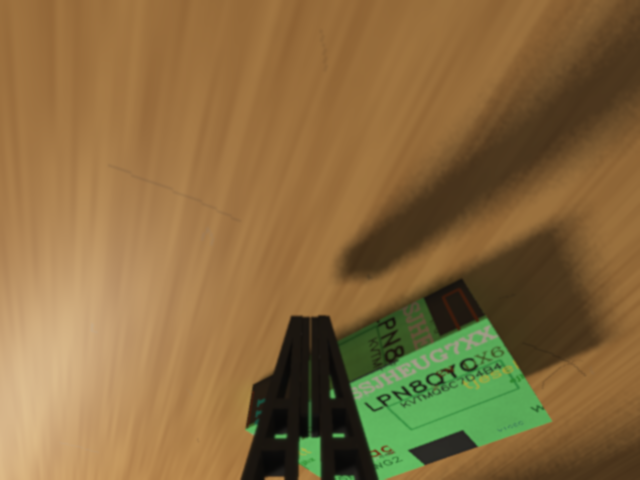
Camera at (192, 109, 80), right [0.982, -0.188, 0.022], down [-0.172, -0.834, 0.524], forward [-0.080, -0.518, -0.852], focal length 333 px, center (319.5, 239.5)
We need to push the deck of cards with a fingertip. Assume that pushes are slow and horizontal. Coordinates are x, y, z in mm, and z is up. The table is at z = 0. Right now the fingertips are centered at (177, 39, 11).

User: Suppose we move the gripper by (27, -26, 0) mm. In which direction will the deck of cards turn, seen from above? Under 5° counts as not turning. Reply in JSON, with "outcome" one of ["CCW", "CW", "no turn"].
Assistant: {"outcome": "CW"}

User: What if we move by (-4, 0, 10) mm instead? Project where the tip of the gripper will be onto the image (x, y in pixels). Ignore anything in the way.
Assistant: (296, 357)

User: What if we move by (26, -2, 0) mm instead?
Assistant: (400, 319)

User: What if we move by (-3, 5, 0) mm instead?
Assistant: (294, 316)
